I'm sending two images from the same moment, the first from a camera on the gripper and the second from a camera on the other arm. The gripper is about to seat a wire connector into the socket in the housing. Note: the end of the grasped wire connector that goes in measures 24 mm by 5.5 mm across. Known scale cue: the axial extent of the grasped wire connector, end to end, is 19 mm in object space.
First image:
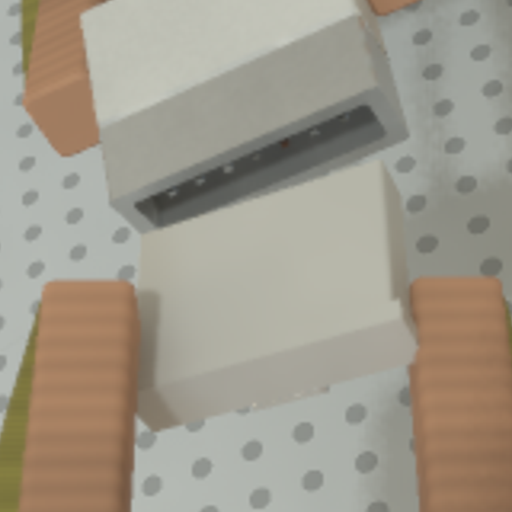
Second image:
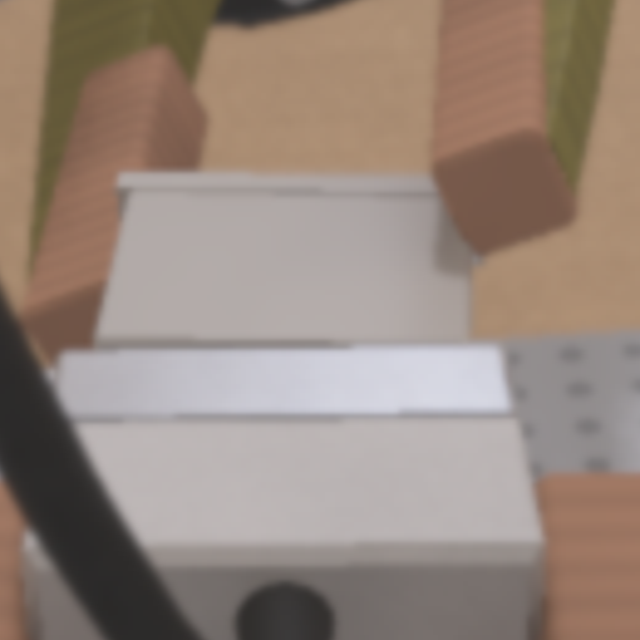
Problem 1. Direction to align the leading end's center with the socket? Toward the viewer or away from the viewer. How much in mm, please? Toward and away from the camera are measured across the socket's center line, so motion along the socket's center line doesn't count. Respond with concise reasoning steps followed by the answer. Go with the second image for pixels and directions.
The second image: leading end at (281, 377), socket at (282, 415)
The first image: leading end at (269, 214), socket at (259, 170)
Let g be the gap along the axis, d the offset away from the second image's camera, and s the offset to the right in the second image
s ≈ 0.0 mm
In the second image it looks 2.4 mm out along the axis: 0.46 g - 0.89 d = 2.4
In the first image it looks 4.1 mm out along the axis: 0.81 g + 0.56 d + 0.18 s = 4.1
Solving: g = 5.1 mm, d = -0.1 mm
Answer: away, 0.1 mm
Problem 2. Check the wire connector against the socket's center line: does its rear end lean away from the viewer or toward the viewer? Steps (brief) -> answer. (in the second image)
Leading end at (281, 377)
10 mm back along its center line: (294, 284)
If it were straight, that would be at (280, 310)
The difference has a component of 27.6 px toward the viewer
At about 13.59 px/mm, that's 27.6 / 13.59 = 2.0 mm
Its rear end leans asin(2.0 / 10) = 12° that way, so its leading end points away from the viewer
Answer: toward
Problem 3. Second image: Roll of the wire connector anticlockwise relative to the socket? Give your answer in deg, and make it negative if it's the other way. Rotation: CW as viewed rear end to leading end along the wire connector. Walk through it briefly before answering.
Across its leading end, its midline runs from (96, 373) to (468, 380)
Matched to the socket, that would run from (96, 370) to (468, 384)
So it's rolled about 1° clockwise
Answer: -1
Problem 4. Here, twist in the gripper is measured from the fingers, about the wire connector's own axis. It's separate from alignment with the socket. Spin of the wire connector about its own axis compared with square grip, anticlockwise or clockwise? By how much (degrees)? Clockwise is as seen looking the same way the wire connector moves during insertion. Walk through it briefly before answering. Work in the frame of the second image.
Across its leading end, its midline runs from (96, 373) to (468, 380)
Square in the fingers, that would run from (119, 431) to (454, 319)
So it's rolled about 24° anticlockwise
Answer: anticlockwise, 24°
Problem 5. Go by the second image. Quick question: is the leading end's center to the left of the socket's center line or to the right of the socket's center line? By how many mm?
0.0 mm
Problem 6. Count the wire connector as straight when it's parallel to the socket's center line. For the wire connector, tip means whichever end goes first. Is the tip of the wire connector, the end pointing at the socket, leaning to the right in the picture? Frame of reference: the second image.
No
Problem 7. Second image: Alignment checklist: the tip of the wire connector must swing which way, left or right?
right
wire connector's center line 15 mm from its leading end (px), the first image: (270, 343)
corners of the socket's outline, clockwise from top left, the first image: (131, 204), (367, 102), (389, 135), (160, 232)
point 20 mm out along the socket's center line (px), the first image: (299, 353)
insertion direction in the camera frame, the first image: [-0.19, -0.88, 0.44]
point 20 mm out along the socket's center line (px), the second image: (280, 281)
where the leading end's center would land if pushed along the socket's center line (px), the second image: (282, 414)
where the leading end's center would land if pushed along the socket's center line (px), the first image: (259, 169)
